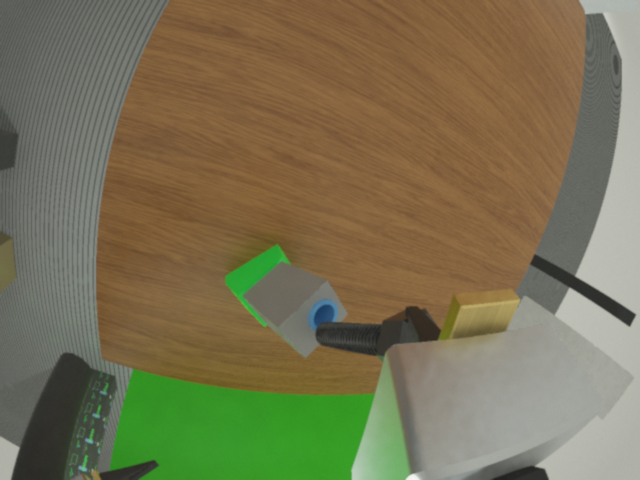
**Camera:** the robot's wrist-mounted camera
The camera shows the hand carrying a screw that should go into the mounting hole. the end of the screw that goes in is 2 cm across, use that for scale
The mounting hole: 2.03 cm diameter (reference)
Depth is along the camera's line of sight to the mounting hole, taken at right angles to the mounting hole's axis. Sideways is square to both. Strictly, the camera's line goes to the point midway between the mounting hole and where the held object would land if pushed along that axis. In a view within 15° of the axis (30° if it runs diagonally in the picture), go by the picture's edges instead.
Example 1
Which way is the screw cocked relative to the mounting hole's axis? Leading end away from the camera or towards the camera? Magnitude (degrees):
Away, 17.3°
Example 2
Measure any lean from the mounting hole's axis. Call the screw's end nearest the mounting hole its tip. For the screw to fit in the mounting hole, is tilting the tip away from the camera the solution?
No
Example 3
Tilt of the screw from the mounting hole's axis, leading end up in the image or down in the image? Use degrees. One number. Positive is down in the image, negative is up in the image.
+13.2
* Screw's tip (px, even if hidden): (325, 333)
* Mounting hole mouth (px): (324, 316)
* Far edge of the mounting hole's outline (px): (332, 321)
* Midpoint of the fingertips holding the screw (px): (404, 334)
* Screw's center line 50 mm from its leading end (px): (366, 338)
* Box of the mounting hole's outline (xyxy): [313, 304, 334, 328]
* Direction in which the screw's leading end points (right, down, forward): [-0.49, 0.23, 0.84]
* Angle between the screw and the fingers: 48.8°
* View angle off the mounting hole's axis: 43.7°
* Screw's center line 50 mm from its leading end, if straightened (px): (372, 362)
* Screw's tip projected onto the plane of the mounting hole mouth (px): (320, 330)
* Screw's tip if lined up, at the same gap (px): (329, 319)
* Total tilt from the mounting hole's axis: 21.6°
